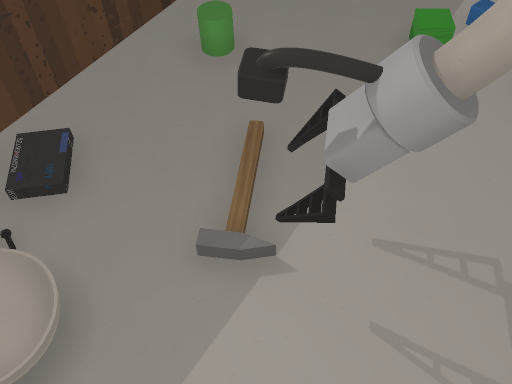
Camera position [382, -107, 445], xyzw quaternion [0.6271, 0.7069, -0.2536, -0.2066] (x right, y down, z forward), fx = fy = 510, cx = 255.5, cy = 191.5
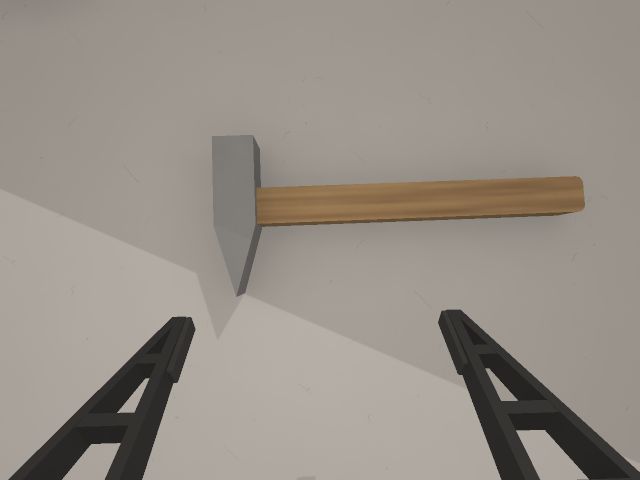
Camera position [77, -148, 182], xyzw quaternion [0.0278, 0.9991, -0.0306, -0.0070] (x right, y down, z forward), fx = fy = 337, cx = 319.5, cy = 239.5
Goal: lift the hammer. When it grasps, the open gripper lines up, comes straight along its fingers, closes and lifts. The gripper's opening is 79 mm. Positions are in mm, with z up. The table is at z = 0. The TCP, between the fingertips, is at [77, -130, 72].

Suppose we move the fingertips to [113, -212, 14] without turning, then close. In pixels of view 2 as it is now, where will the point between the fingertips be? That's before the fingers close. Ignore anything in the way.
[237, 139]

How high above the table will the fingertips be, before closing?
14 mm

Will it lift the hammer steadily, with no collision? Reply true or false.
true

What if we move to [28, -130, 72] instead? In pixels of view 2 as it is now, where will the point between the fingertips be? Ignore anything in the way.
[469, 310]

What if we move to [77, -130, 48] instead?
[316, 307]

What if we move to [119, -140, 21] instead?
[227, 282]

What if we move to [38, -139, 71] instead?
[436, 283]

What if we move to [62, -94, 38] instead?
[359, 389]

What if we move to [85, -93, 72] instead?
[300, 439]

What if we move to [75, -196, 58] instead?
[313, 135]

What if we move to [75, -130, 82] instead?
[325, 324]
